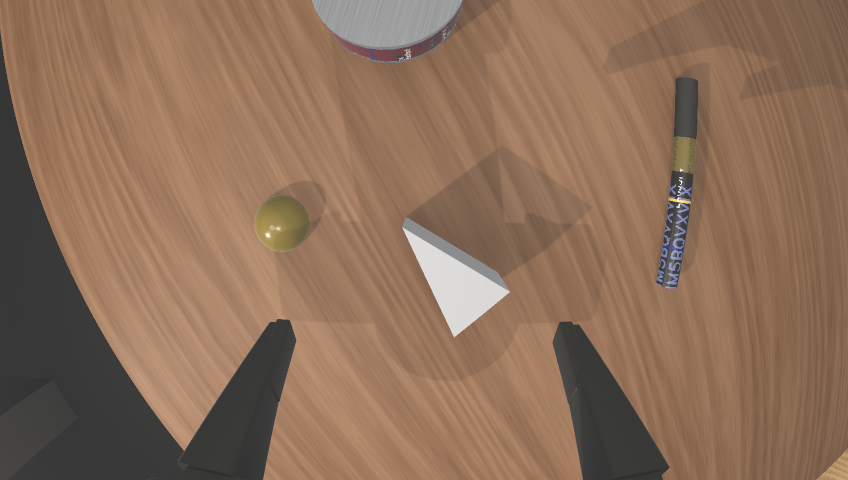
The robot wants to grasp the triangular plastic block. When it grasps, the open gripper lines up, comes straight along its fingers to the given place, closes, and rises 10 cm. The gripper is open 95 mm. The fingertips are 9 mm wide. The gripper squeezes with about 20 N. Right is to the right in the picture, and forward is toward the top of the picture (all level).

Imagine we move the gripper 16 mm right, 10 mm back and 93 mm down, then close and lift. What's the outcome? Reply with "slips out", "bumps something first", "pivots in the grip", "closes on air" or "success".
success

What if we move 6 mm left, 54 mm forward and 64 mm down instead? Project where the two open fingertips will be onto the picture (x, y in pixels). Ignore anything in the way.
(316, 175) and (510, 175)

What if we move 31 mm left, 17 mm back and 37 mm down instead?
(260, 328) and (460, 335)

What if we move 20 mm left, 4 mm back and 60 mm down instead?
(292, 289) and (479, 292)

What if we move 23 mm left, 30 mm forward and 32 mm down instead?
(261, 234) and (484, 236)
